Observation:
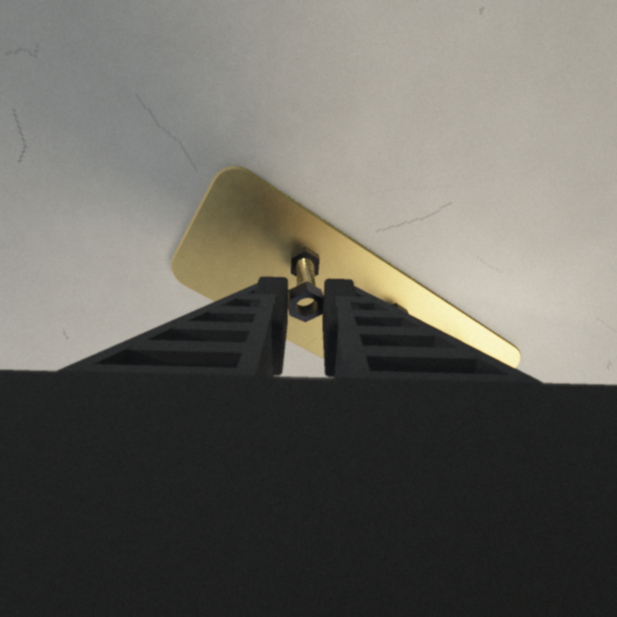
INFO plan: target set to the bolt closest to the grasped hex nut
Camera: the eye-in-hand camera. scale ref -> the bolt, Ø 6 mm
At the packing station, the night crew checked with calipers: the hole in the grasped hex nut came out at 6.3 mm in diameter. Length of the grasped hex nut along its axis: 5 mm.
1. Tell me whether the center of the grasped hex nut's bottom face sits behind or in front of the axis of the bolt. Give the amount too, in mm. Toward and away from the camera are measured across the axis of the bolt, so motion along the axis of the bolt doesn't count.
0.9 mm behind
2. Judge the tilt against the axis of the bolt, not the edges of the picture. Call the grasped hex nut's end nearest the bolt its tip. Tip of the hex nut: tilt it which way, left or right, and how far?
6° to the right
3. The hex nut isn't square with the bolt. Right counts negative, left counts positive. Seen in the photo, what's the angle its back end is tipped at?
-6°
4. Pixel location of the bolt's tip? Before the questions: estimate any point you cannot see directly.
[306, 290]
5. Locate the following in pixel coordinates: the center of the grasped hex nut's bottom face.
[304, 296]
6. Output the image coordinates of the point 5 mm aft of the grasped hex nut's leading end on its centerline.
[306, 307]
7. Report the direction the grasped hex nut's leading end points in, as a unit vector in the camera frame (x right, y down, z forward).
[-0.15, -0.62, 0.77]
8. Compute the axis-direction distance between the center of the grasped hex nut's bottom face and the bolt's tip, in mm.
2.6
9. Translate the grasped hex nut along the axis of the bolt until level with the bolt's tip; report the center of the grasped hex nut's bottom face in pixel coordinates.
[304, 292]
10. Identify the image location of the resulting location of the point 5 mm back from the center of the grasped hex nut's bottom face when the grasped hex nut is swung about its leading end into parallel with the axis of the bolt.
[304, 304]
